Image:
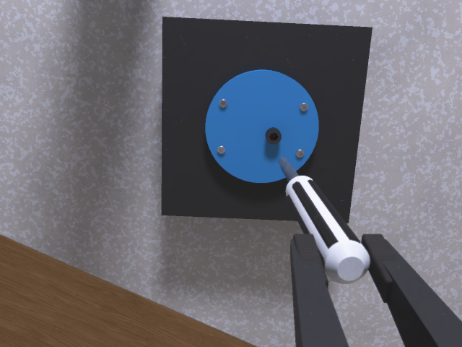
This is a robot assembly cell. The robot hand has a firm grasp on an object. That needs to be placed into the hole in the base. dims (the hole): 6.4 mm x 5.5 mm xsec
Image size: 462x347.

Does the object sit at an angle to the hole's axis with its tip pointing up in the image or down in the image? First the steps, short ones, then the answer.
Tip at (282, 161)
50 mm back along its center line: (302, 192)
If it were straight, that would be at (294, 188)
The difference has a component of 3.4 px down in the image
At about 2.14 px/mm, that's 3.4 / 2.14 = 1.6 mm
Its rear end leans asin(1.6 / 50) = 2° that way, so its tip points up in the image
Answer: Up
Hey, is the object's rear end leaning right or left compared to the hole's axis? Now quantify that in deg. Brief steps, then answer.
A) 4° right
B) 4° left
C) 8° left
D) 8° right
Tip at (282, 161)
50 mm back along its center line: (302, 192)
If it were straight, that would be at (294, 188)
The difference has a component of 7.6 px right
At about 2.24 px/mm, that's 7.6 / 2.24 = 3.4 mm
Its rear end leans asin(3.4 / 50) = 4° that way, so its tip points left
Answer: A
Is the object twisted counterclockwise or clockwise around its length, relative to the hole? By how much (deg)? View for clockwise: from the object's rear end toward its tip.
Can't tell exactly from this view: somewhere between 2° clockwise and 27° counterclockwise. A closer look or another angle would help.
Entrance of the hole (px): (273, 136)
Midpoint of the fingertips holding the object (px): (336, 243)
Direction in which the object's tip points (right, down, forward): [-0.07, -0.29, 0.95]
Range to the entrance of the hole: 31.7 cm
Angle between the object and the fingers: 6°
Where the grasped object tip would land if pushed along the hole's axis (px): (272, 137)
